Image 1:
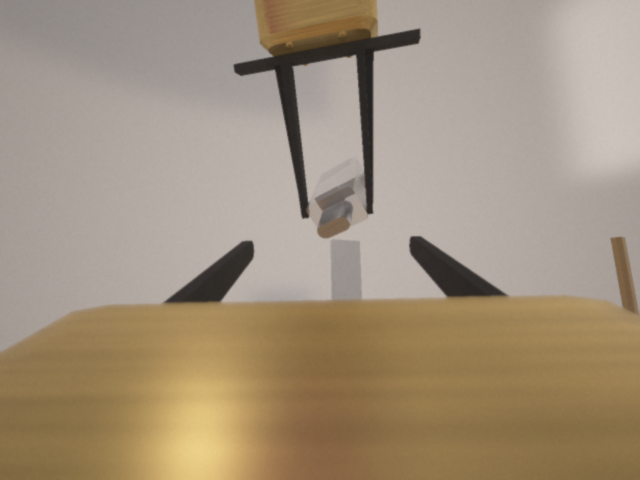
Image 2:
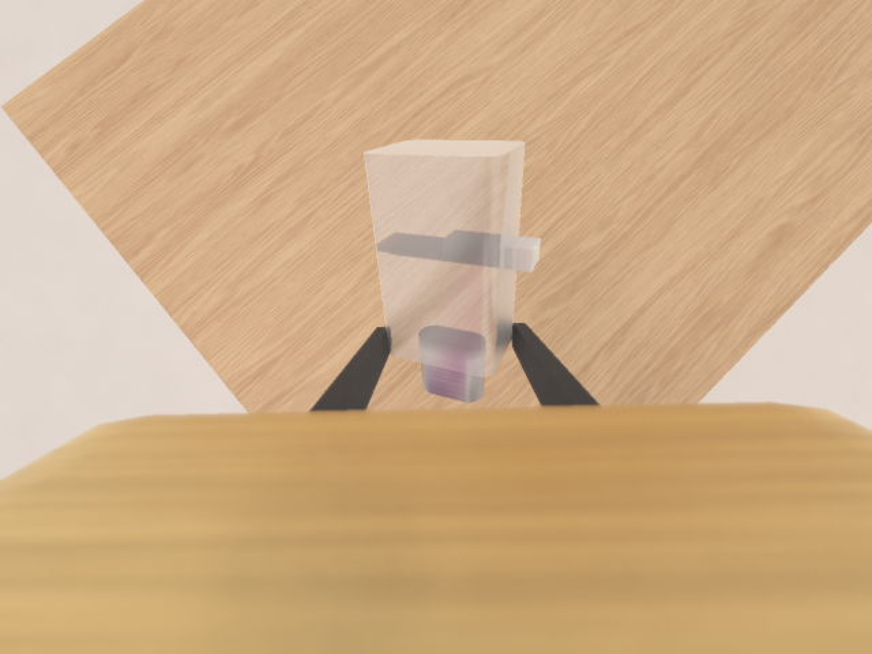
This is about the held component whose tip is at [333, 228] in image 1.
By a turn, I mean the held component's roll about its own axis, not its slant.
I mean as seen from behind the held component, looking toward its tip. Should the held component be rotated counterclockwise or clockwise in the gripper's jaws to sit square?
counterclockwise
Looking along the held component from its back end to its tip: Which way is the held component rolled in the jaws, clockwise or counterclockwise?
clockwise
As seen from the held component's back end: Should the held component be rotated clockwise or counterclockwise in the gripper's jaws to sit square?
counterclockwise
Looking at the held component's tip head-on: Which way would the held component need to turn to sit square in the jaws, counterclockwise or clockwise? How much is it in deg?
23° clockwise
